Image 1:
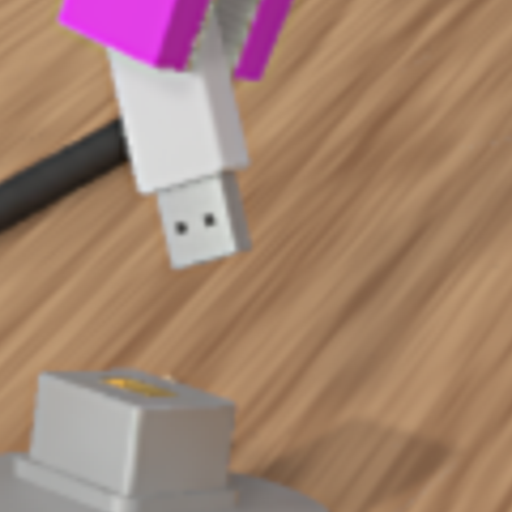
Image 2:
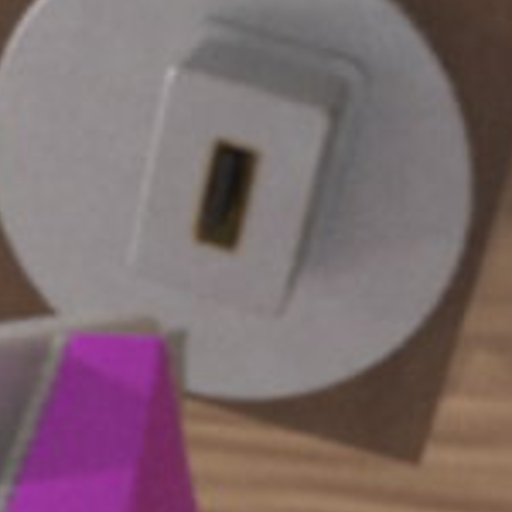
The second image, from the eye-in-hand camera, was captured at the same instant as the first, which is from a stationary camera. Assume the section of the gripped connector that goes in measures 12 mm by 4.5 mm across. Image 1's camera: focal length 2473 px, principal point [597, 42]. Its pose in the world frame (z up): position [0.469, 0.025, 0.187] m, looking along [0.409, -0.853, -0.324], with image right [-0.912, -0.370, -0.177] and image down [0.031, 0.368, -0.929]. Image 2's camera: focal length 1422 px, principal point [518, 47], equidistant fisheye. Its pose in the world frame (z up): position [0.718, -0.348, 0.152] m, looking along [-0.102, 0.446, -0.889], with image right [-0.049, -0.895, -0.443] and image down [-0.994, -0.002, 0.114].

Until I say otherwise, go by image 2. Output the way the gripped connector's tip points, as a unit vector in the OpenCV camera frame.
[0.10, 0.12, 0.99]

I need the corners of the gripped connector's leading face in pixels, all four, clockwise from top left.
[146, 324], [188, 328], [185, 444], [143, 440]

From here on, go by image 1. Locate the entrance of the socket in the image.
[137, 387]

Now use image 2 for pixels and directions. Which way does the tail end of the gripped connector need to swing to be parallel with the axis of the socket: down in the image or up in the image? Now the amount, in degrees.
21.4 degrees down

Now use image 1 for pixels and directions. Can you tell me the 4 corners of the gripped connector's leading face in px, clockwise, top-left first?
[172, 270], [235, 253], [254, 250], [190, 267]

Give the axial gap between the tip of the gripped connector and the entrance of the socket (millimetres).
21.5

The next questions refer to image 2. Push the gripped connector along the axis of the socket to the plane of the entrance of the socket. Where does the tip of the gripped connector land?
[214, 297]

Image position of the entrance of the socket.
[225, 196]

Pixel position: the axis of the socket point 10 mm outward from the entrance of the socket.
[203, 229]

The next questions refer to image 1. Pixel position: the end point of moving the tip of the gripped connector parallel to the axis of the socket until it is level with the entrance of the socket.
[195, 403]

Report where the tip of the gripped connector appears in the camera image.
[213, 260]

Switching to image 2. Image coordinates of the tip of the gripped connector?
[165, 384]

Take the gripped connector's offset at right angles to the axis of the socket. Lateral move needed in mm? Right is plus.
2.2 mm

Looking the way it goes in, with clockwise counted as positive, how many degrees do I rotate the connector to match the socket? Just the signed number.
+15.4

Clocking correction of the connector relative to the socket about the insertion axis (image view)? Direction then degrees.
CW 15.4 deg

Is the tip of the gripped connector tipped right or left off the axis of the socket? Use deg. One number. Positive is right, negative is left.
3.6

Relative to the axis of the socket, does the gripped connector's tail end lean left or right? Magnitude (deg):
3.6 degrees left

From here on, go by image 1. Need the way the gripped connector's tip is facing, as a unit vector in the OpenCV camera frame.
[0.23, 0.97, -0.09]

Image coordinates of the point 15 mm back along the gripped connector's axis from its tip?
[190, 161]

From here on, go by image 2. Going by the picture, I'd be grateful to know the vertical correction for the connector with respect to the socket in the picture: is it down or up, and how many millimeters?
Up, 12.5 mm

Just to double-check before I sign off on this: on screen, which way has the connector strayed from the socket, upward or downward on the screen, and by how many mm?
Downward, 12.5 mm
